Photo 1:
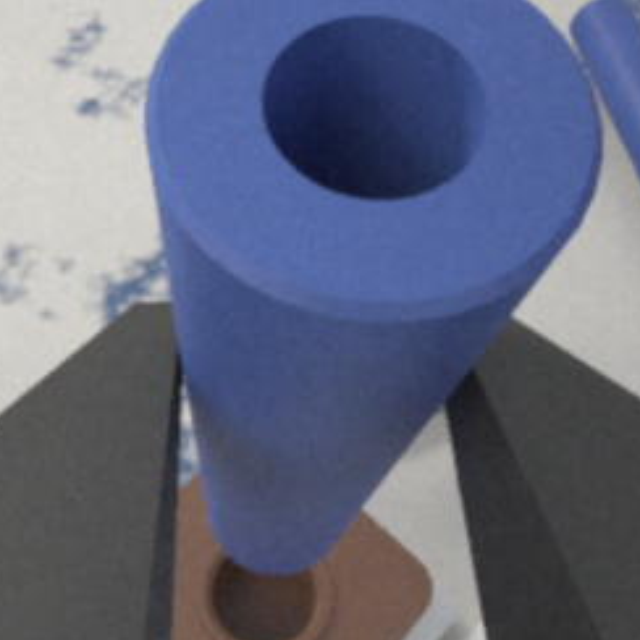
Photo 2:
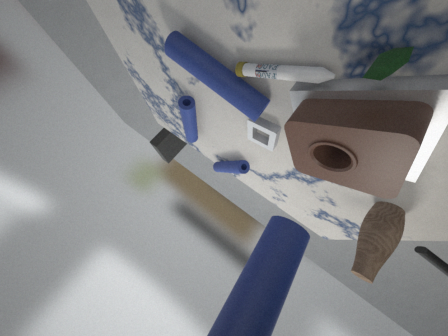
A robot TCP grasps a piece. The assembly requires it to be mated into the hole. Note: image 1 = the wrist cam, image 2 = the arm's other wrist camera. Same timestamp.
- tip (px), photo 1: (275, 502)
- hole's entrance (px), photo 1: (264, 591)
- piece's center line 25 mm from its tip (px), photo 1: (281, 478)
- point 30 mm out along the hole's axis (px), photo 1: (268, 560)
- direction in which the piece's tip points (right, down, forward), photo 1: [0.00, 0.39, 0.92]
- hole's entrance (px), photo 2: (330, 158)
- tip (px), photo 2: (289, 228)
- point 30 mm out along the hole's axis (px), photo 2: (314, 185)
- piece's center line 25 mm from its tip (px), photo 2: (274, 258)
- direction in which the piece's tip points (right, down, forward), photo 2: [0.56, -0.70, 0.44]
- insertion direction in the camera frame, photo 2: [0.60, -0.75, 0.29]
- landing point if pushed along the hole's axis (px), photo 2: (329, 158)
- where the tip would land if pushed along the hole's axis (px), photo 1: (265, 590)
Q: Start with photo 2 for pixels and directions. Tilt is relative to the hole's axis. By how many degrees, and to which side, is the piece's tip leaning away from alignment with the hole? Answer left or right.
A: 4 degrees, left
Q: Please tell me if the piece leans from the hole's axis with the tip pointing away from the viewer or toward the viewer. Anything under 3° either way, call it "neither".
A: away
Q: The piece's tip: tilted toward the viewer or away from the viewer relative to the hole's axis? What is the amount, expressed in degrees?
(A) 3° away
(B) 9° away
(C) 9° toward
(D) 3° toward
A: B
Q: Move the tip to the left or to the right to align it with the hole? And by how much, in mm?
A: right, 0.2 mm
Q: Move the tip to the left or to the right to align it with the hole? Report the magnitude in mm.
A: right, 0.2 mm
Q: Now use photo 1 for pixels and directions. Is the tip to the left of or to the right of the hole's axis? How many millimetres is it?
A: right, 0.2 mm
